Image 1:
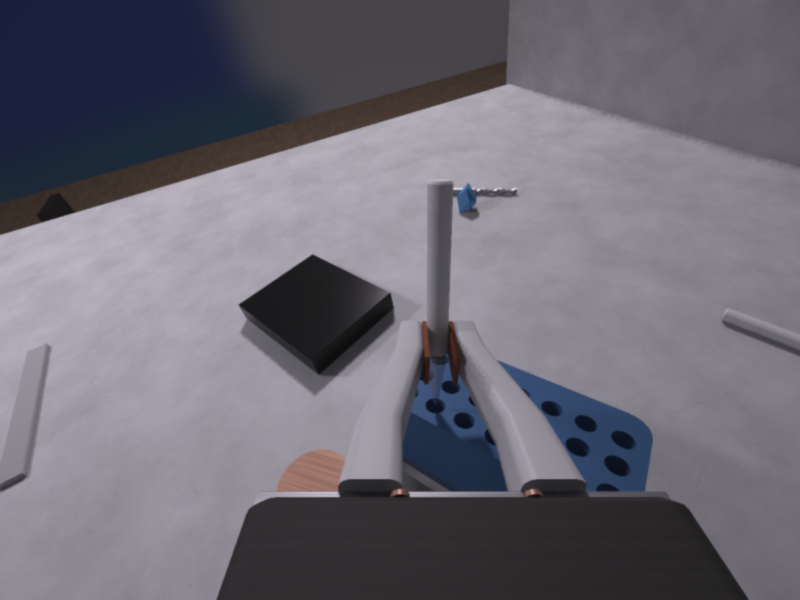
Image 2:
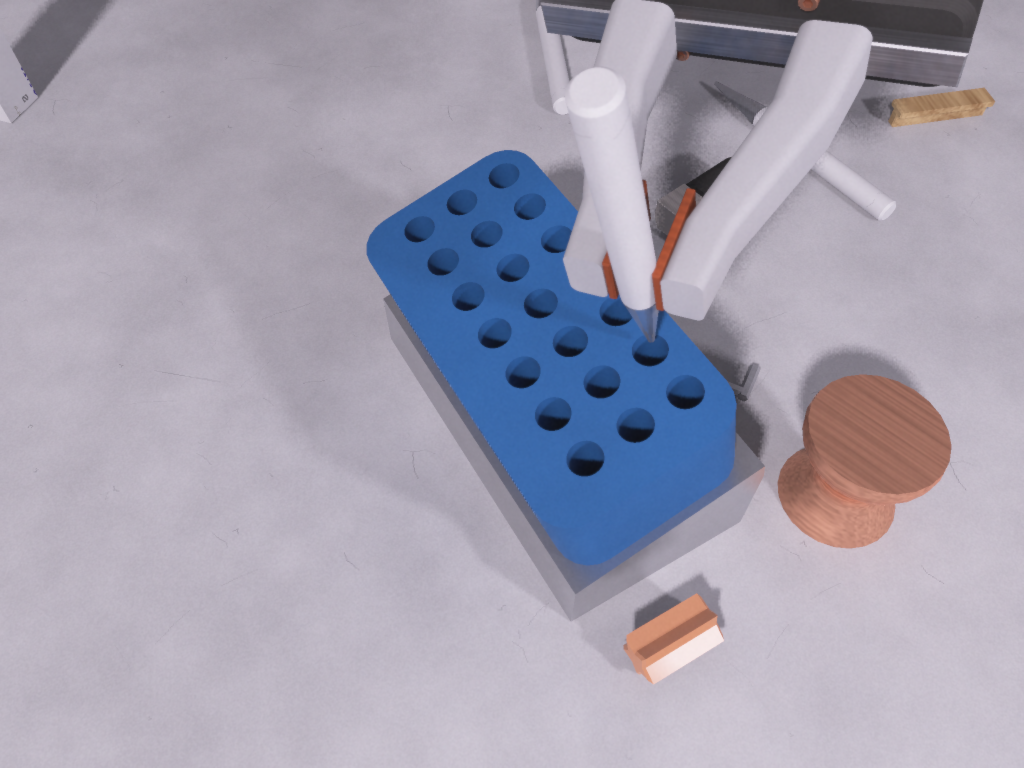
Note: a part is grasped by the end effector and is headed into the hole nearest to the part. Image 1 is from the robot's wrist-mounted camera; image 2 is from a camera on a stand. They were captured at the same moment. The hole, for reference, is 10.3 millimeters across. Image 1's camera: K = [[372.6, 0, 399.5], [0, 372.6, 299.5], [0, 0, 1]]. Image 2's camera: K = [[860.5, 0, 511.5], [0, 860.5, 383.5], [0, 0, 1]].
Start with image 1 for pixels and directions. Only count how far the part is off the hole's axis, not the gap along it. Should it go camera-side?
No.
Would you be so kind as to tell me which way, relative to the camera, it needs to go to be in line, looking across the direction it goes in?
Away from the camera
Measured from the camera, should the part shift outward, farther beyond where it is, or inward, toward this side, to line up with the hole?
Outward
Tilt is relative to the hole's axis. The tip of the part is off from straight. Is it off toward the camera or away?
toward
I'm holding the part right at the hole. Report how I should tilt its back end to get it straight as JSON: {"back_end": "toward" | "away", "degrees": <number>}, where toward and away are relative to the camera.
{"back_end": "toward", "degrees": 6.1}
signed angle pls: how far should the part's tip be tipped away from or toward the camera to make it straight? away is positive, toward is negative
+6.1°
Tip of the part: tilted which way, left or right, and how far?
2.2° to the right
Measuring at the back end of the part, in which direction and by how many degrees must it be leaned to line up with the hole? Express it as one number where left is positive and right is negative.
-2.2°
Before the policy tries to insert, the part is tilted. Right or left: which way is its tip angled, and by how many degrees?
Right, 2.2 degrees
